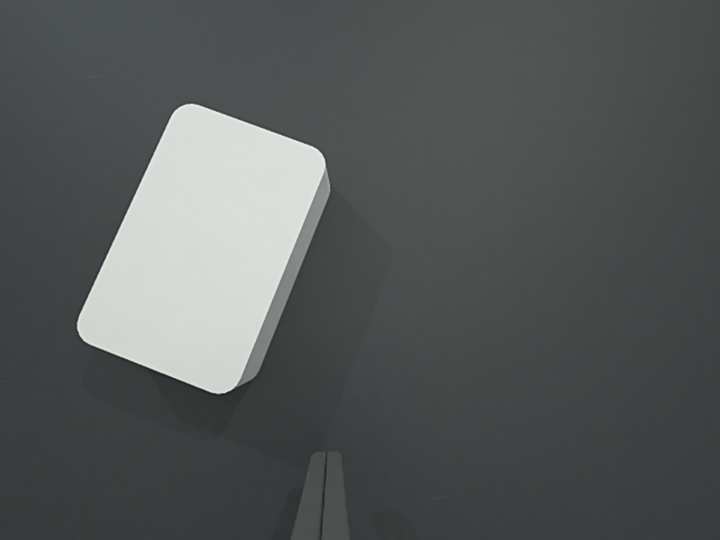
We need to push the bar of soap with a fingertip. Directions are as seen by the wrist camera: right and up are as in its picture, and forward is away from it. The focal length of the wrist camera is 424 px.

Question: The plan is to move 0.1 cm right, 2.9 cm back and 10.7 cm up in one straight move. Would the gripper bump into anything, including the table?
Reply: No.
